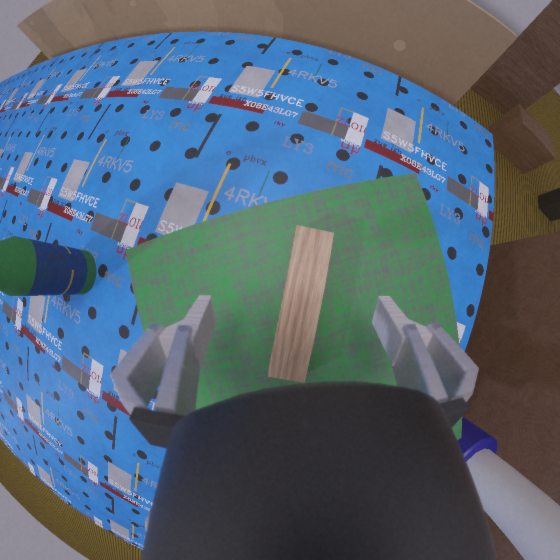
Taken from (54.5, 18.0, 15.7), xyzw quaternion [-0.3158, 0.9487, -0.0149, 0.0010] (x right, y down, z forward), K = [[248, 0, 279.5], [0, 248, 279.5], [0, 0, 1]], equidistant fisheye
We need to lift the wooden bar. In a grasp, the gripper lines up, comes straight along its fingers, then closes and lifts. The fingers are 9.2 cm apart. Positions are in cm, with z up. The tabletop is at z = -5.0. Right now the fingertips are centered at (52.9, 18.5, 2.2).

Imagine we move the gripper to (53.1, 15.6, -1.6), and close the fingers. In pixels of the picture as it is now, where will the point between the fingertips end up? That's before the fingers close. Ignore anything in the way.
(314, 271)

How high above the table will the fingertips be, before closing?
3.4 cm

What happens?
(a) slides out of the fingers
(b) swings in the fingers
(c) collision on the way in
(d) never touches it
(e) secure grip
d

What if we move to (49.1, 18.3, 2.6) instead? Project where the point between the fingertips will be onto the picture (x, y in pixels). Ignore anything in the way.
(353, 350)

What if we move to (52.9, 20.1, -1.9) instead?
(277, 324)
